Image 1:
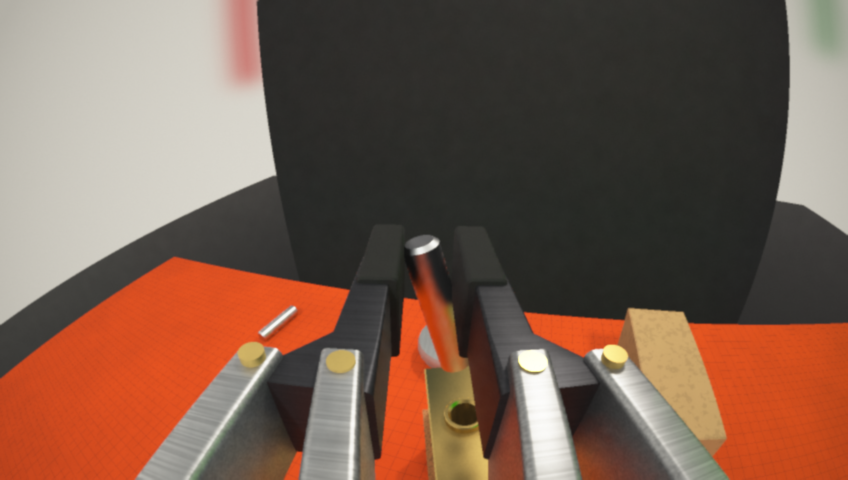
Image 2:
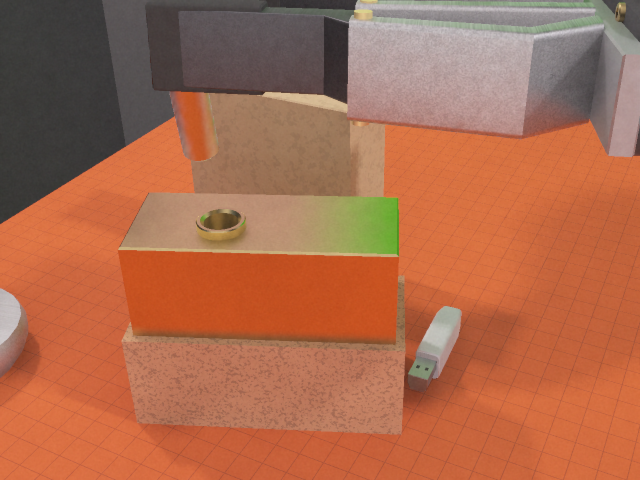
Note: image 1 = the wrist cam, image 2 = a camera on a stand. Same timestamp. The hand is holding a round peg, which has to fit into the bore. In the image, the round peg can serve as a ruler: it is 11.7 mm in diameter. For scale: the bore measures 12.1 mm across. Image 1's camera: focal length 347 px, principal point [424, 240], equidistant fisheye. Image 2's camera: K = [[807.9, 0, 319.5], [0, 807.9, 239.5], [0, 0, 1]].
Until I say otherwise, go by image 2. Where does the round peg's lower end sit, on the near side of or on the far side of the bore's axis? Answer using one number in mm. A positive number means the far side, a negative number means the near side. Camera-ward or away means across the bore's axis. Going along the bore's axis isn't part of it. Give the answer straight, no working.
-1.9

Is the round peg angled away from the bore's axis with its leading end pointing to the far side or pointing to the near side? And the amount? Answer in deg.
11 degrees to the far side

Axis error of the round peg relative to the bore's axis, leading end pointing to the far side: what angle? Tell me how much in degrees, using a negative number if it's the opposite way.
11

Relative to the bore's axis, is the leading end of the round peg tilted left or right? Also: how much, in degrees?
5 degrees right

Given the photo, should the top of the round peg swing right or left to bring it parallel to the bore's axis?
right
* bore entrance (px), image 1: [465, 412]
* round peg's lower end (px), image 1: [456, 363]
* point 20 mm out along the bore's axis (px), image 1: [465, 380]
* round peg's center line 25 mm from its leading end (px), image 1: [440, 310]
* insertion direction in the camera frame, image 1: [0.07, 0.91, 0.40]
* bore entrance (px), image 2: [220, 219]
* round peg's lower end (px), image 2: [201, 153]
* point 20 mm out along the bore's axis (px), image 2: [215, 166]
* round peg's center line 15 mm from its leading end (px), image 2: [193, 114]
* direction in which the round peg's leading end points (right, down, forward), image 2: [0.07, 0.73, 0.68]
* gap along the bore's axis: 26.3 mm
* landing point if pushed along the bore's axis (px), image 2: [209, 223]
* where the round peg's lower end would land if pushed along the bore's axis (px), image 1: [457, 407]

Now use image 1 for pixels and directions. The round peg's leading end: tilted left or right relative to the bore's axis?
right

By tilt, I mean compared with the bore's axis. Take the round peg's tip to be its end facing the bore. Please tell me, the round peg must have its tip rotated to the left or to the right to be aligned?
To the left.
